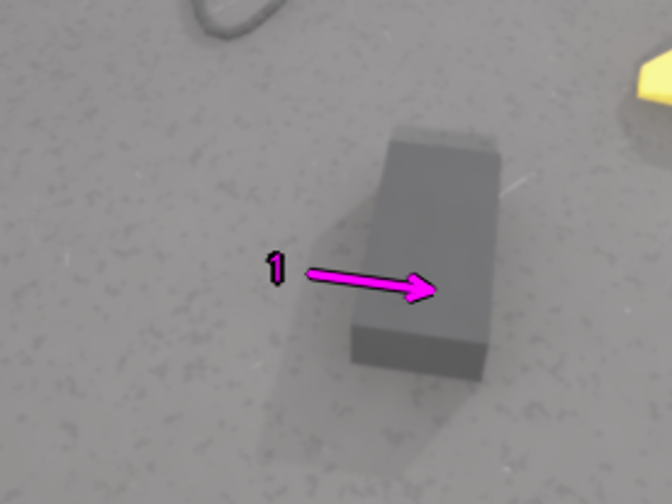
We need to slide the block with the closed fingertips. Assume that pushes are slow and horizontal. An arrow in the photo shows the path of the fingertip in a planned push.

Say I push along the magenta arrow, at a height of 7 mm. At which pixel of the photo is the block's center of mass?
(431, 251)

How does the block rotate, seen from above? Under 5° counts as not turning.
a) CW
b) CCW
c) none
b
